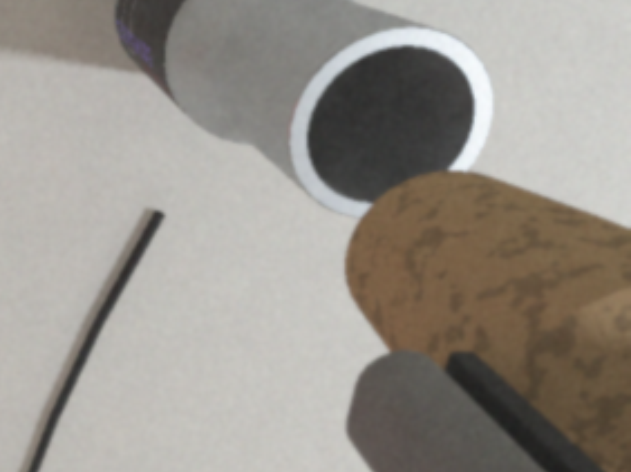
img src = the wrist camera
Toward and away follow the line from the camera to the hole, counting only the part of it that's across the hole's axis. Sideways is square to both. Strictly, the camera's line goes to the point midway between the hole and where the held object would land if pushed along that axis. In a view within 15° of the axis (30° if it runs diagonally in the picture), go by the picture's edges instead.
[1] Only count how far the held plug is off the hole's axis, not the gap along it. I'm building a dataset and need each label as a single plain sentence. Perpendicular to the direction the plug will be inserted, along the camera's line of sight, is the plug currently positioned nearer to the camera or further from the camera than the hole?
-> It is positioned nearer to the camera.

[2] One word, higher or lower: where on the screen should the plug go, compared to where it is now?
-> higher

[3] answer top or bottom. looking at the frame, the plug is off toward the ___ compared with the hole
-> bottom

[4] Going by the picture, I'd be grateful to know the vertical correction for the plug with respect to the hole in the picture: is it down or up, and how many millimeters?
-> Up, 11 mm

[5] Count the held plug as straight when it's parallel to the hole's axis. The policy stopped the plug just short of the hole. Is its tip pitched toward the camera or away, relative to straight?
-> Its tip is pitched away from the camera.

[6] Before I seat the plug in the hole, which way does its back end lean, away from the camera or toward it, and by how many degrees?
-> Toward the camera, by 6 degrees.
